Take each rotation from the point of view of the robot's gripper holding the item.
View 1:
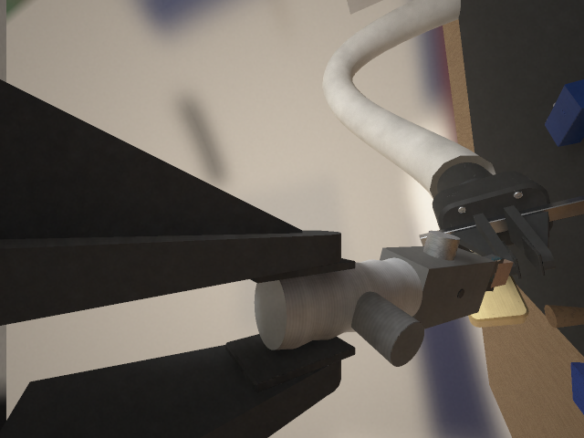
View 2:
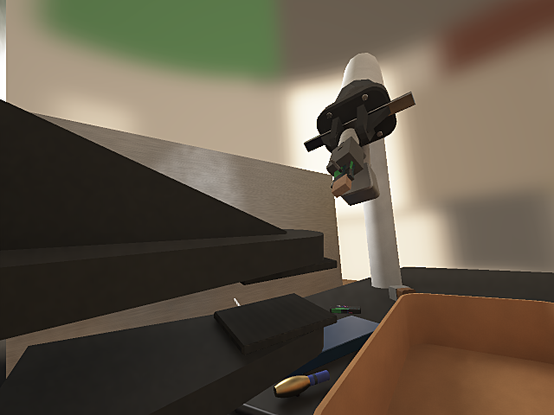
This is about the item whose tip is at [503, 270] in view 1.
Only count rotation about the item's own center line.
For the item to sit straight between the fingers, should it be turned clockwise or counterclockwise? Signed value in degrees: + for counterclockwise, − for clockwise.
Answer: 15

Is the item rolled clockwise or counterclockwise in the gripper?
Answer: Clockwise
